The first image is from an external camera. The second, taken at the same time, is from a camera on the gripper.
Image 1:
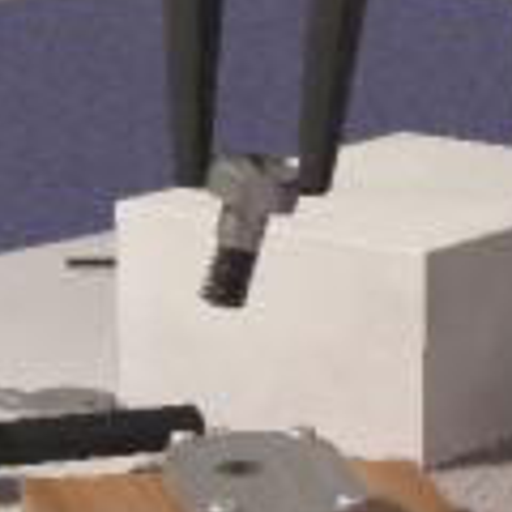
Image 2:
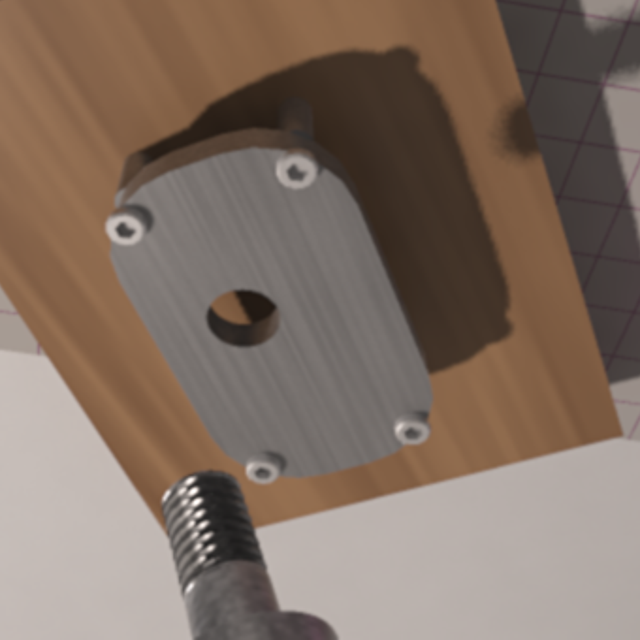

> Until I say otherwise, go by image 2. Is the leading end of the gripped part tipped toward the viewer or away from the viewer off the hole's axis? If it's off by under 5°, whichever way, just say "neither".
neither
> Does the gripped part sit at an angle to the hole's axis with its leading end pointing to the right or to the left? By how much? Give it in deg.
16.0° left
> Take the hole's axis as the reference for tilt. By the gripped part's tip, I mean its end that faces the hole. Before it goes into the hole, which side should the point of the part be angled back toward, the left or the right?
It should be angled back toward the right.
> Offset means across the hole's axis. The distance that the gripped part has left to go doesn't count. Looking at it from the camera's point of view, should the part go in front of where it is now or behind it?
behind
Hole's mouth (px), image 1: [241, 468]
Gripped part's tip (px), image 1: [221, 301]
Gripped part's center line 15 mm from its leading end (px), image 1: [240, 232]
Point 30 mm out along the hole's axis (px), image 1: [240, 325]
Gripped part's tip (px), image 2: [201, 497]
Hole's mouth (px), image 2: [243, 318]
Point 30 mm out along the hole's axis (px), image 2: [237, 475]
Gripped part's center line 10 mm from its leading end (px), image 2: [221, 567]
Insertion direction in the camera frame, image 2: [0.03, -0.53, 0.85]
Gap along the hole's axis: 34.5 mm
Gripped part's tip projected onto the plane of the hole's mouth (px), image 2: [215, 312]
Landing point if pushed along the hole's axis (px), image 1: [222, 465]
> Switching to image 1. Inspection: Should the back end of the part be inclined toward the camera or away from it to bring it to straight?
The back end should be inclined 4.9° away from the camera.
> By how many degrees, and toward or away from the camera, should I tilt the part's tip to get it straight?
4.9 degrees, toward the camera.
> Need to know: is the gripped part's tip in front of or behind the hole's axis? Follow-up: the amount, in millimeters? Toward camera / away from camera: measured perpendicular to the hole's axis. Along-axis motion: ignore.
2.0 mm behind
